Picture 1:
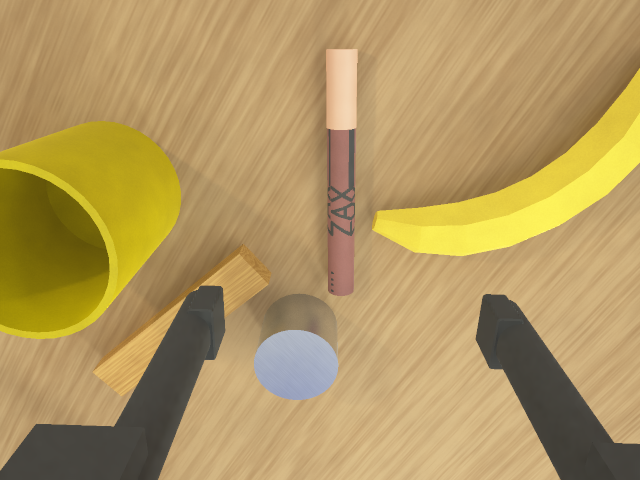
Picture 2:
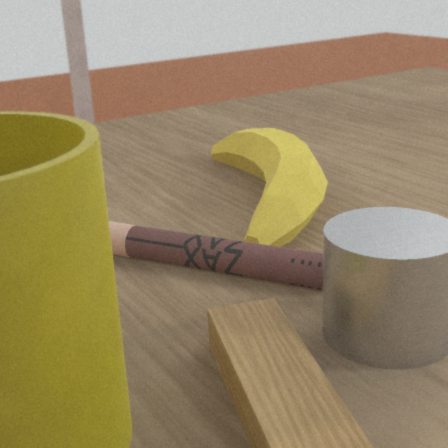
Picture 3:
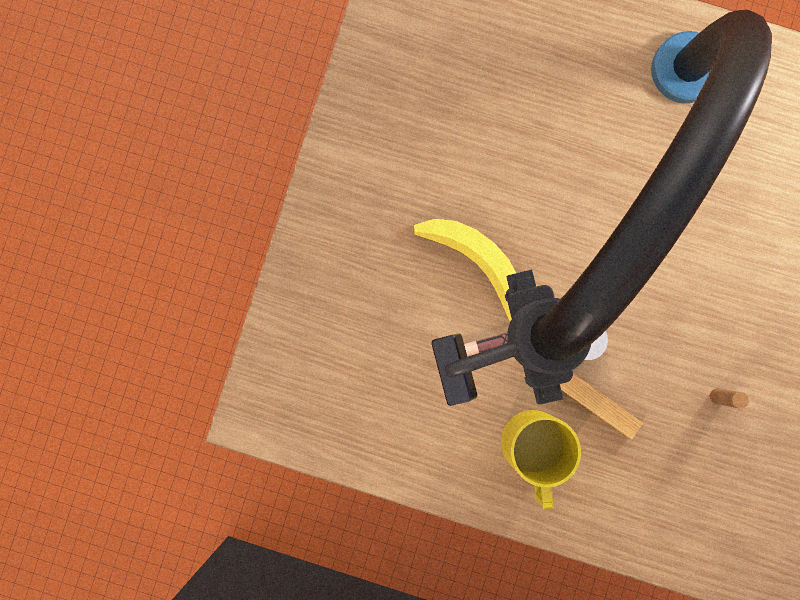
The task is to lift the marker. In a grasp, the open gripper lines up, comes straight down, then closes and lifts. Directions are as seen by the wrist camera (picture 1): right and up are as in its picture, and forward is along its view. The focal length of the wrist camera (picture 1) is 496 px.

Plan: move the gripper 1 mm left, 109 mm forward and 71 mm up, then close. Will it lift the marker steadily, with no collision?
Yes

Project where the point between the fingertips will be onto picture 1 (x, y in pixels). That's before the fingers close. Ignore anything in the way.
[337, 157]
